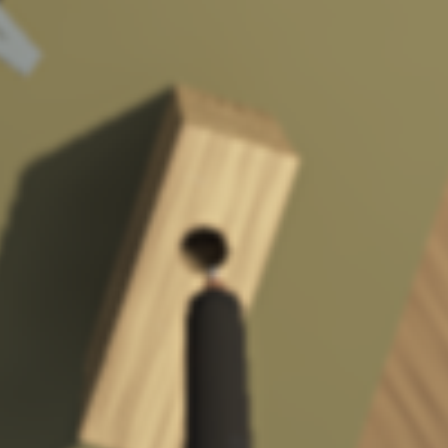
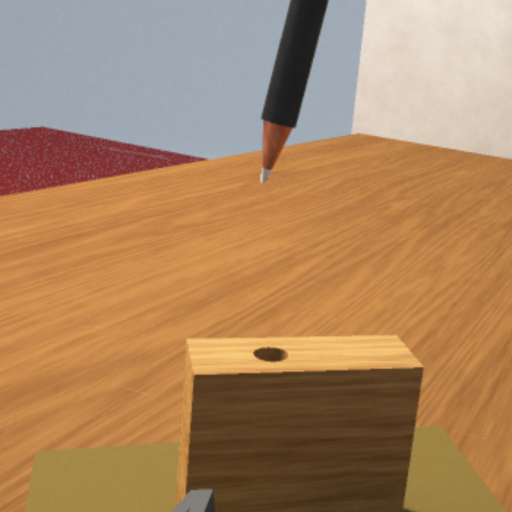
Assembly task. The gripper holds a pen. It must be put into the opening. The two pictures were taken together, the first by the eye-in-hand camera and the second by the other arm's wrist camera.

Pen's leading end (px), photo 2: [263, 183]
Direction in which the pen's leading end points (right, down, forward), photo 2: [-0.27, 0.95, 0.16]
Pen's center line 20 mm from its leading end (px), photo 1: [215, 333]
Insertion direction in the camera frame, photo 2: [-0.12, 0.97, 0.23]
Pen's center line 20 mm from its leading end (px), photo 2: [285, 95]
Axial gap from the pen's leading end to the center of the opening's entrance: 42 mm
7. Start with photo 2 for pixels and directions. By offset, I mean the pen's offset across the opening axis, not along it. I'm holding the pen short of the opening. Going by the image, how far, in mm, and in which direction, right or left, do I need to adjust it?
5 mm, right
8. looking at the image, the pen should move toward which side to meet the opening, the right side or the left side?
the right side
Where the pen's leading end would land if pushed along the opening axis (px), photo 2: [247, 359]
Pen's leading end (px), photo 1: [213, 272]
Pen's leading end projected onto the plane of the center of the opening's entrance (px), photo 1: [200, 211]
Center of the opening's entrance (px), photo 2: [270, 354]
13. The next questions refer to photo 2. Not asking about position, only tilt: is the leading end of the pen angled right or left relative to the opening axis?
Left
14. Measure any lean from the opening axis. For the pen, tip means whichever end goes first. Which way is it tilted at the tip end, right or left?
left
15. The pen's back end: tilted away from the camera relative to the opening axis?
Yes
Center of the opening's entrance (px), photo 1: [204, 250]
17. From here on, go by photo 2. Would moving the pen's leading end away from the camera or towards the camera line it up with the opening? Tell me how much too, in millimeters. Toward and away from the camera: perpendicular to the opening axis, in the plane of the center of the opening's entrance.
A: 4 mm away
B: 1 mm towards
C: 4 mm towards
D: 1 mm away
A
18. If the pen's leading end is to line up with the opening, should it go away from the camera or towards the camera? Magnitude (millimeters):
4 mm away
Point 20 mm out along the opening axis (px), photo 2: [278, 275]
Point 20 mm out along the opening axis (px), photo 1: [210, 280]
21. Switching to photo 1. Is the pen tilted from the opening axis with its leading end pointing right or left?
Right
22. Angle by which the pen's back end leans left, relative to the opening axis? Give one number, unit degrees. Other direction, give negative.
2
